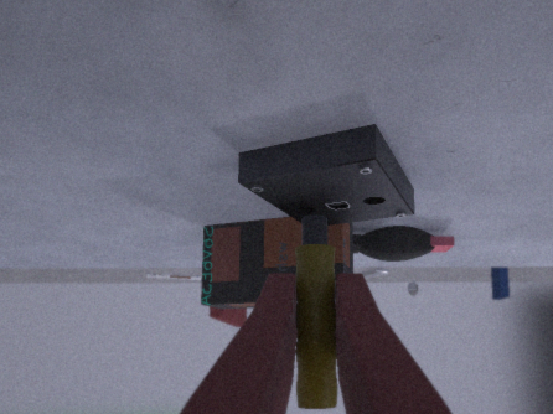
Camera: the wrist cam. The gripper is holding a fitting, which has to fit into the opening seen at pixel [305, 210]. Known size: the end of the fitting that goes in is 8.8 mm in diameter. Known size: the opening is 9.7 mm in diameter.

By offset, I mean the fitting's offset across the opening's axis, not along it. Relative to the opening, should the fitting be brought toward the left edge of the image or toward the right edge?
It should be brought toward the left edge.
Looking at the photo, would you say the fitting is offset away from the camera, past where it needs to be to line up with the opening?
No
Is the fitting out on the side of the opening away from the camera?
No
